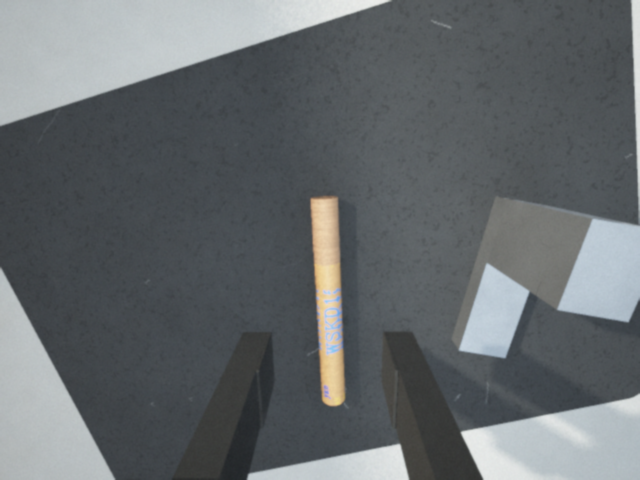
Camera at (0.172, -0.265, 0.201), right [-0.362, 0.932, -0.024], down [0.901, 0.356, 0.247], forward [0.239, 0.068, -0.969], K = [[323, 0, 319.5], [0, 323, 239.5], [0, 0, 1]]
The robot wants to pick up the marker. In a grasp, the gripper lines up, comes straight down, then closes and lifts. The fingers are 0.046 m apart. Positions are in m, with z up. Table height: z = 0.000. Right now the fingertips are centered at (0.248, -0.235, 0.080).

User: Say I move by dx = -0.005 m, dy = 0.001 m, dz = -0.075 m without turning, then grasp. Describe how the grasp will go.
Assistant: It's held firmly, and lifts cleanly.

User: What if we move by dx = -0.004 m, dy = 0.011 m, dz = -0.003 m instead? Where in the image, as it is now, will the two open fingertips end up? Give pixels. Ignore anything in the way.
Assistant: (300, 354) and (407, 354)

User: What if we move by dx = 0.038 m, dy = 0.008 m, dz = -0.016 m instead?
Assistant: (268, 404) and (360, 404)
